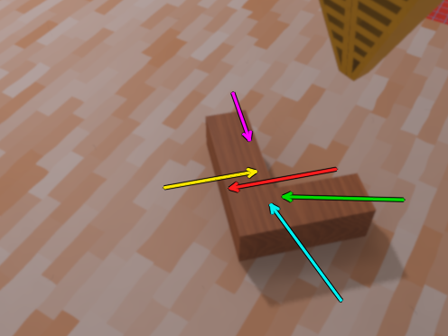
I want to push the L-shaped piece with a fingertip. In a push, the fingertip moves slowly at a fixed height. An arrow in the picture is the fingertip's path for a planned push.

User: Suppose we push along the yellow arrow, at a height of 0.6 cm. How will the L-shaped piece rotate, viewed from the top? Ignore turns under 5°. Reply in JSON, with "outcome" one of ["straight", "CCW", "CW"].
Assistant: {"outcome": "CW"}
